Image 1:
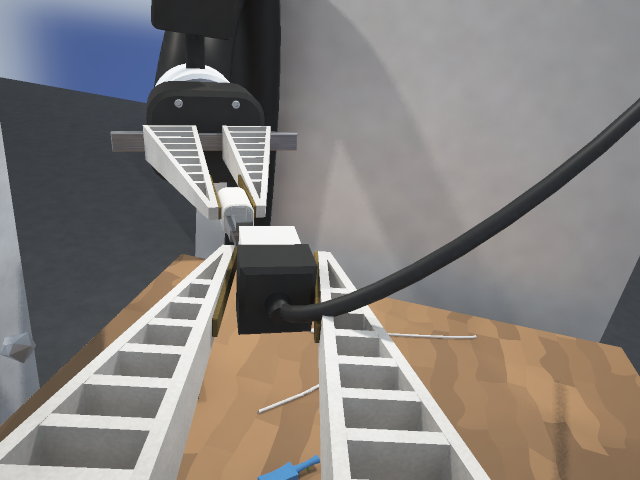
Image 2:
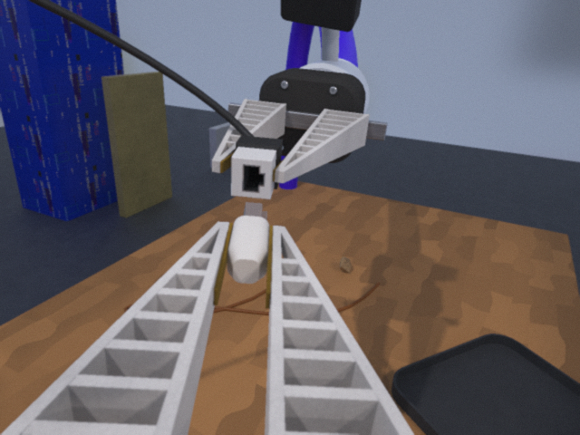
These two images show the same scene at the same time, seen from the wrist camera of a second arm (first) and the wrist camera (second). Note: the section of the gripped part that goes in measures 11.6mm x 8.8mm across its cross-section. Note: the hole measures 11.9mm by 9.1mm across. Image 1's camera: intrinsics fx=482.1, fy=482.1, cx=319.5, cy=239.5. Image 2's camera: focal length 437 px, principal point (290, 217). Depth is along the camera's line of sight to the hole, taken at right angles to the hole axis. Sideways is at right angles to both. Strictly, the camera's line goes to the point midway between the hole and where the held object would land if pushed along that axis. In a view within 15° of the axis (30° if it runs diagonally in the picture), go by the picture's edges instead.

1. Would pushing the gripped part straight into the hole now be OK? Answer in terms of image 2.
Not yet. Tilt the gripped part's back end 5° left and 2° away from the camera, pivoting on its tip. Move the gripped part 6.8 mm left and 4.1 mm towards the camera. Then slide it straight in.
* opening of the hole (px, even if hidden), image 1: (265, 251)
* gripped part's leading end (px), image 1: (244, 235)
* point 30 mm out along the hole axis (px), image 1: (257, 217)
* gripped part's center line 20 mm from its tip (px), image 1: (236, 215)
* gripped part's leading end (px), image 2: (253, 215)
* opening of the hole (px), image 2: (251, 178)
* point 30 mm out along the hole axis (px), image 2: (238, 205)
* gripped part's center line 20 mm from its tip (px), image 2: (250, 239)
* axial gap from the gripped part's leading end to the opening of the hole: 25.7 mm
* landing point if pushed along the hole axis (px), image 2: (262, 192)
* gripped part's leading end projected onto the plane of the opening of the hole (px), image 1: (249, 267)
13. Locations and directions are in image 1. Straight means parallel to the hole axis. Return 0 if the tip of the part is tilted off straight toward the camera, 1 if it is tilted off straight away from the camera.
1
